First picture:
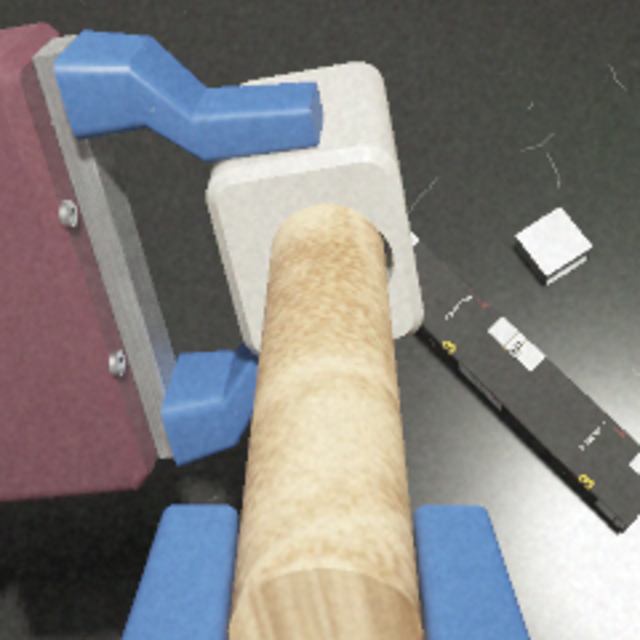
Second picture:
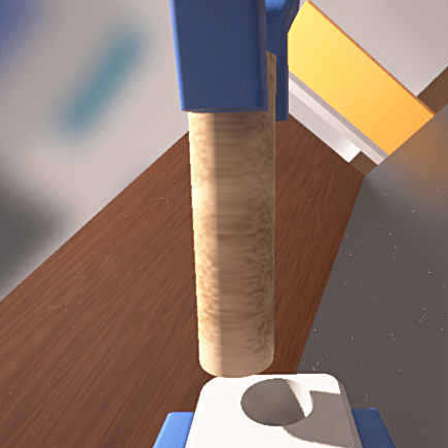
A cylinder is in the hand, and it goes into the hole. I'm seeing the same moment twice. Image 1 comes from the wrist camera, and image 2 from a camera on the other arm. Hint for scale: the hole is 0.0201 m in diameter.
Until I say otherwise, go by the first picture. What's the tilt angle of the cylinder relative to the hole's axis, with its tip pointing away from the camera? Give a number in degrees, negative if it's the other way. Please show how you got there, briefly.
If it were straight, the cylinder would be seen about 30° from end-on
It's seen about 31° from end-on
Its back end leans 31 - 30 = 1° further from the camera, so its tip points nearer to the camera
Answer: -1

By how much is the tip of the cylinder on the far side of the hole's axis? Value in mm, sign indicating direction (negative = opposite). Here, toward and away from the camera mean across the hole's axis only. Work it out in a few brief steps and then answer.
The first picture: tip at (327, 254), hole at (340, 264)
The second picture: tip at (237, 356), hole at (276, 400)
Let g be the gap along the axis, d the offset away from the first picture's camera, and s the offset to the right in the first picture
s ≈ -2.2 mm
In the first picture it looks -1.7 mm out along the axis: 0.51 g + 0.86 d + 0.01 s = -1.7
In the second picture it looks 10.8 mm out along the axis: 0.79 g - 0.1 d + 0.6 s = 10.8
Solving: g = 14.0 mm, d = -10.3 mm
Answer: -10.3

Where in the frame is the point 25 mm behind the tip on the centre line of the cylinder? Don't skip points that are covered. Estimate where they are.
(327, 344)

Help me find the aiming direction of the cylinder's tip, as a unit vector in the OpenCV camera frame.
[0.01, -0.38, 0.93]

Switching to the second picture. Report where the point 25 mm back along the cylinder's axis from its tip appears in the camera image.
(235, 266)

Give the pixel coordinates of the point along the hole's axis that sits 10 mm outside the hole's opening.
(276, 367)

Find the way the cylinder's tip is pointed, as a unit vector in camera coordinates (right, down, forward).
[-0.01, 0.97, 0.25]

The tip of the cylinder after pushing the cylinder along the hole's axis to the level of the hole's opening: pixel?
(238, 401)

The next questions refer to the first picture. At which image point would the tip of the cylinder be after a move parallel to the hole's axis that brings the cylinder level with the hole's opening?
(327, 215)
